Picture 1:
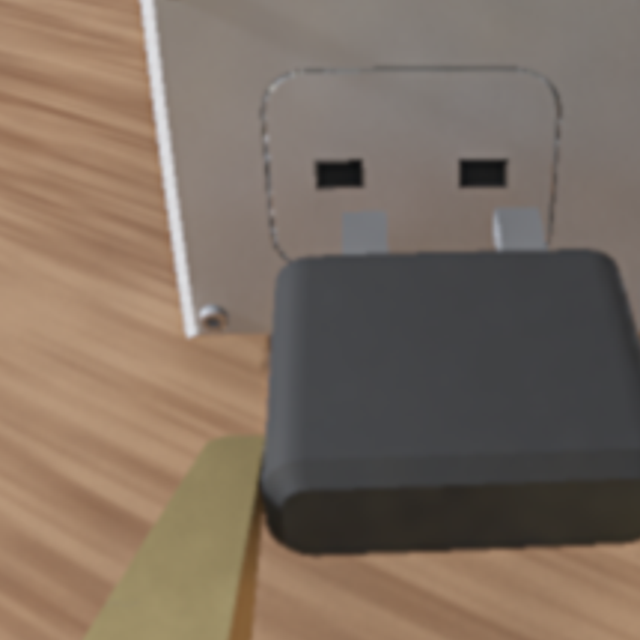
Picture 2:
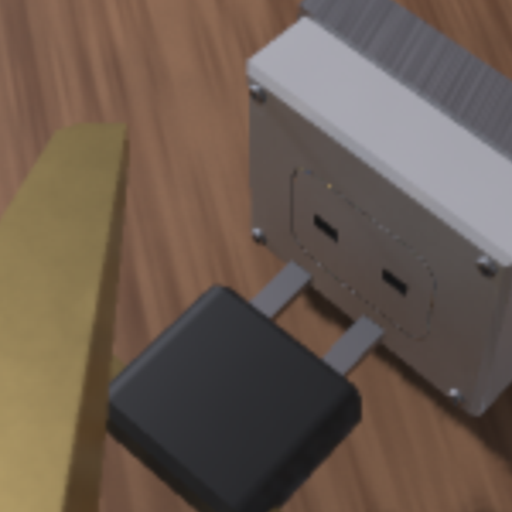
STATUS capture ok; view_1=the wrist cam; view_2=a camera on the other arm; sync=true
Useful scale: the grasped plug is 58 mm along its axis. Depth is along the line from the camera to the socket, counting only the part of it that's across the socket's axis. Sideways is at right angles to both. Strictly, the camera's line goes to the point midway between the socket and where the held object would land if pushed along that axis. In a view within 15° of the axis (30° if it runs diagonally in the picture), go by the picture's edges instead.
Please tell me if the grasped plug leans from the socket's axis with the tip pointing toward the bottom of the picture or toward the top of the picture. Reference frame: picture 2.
up

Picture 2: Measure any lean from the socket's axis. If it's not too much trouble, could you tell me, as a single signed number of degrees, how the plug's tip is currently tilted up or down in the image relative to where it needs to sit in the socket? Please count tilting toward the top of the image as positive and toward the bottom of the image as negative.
+3°

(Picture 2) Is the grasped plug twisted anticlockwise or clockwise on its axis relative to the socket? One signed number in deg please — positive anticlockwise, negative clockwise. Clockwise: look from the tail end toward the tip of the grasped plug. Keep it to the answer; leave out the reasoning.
0

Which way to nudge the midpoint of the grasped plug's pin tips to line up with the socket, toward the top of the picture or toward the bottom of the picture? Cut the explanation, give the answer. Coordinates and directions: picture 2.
up

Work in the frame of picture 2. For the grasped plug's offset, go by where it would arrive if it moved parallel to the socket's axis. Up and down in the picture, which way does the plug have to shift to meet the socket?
Up

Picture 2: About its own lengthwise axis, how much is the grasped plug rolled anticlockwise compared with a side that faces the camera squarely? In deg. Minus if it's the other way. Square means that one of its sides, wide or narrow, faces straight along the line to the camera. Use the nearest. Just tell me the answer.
20

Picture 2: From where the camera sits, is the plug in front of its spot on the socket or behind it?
in front

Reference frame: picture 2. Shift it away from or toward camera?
Away
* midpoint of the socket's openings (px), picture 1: (411, 173)
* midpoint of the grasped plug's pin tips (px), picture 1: (440, 218)
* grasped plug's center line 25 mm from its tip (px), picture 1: (452, 327)
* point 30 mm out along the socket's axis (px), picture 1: (412, 287)
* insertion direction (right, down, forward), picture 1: [-0.01, -0.68, 0.73]
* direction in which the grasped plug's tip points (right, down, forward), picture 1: [-0.05, -0.70, 0.71]
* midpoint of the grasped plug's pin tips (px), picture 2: (338, 298)
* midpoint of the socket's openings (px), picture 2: (359, 254)
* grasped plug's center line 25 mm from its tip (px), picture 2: (266, 371)
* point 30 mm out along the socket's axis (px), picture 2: (272, 334)
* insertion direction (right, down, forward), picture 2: [0.69, -0.57, 0.45]
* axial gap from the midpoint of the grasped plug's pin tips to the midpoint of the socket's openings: 12.1 mm
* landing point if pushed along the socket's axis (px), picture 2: (372, 266)
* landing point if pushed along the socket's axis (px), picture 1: (438, 176)

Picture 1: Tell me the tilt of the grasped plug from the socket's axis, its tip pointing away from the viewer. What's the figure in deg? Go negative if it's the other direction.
-2

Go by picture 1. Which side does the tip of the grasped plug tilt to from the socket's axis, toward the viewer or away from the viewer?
toward
